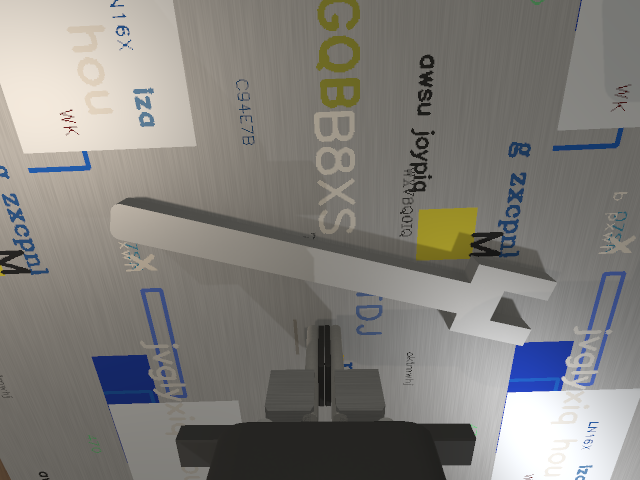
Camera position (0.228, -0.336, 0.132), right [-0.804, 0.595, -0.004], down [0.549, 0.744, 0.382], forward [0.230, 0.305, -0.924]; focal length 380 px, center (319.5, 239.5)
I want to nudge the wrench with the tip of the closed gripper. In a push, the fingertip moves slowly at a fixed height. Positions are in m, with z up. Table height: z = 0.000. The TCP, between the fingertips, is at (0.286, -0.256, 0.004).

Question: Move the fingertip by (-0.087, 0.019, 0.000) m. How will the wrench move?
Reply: It slides, and turns counterclockwise by about 20° (seen from above).
